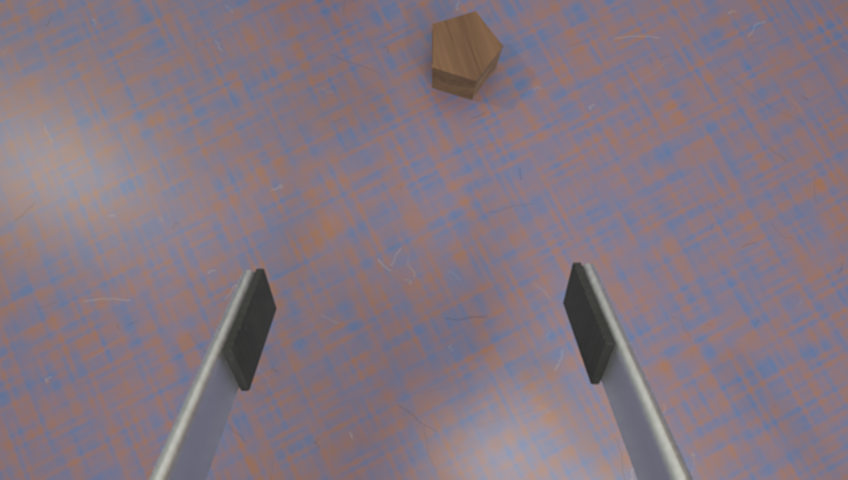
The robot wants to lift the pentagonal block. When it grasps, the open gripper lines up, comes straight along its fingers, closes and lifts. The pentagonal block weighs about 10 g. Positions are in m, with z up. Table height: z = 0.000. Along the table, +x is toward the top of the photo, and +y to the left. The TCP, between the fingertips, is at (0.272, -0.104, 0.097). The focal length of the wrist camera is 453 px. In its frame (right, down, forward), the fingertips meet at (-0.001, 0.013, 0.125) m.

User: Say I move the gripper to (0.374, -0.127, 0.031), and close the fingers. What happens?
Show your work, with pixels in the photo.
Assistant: Open fingertips: (381, 60) and (564, 56)
Their height above the table: 0.031 m
Way in: clear.
Between the pads: nothing. They close 0.006 m short of it.
Answer: The fingers miss it, and close on air.
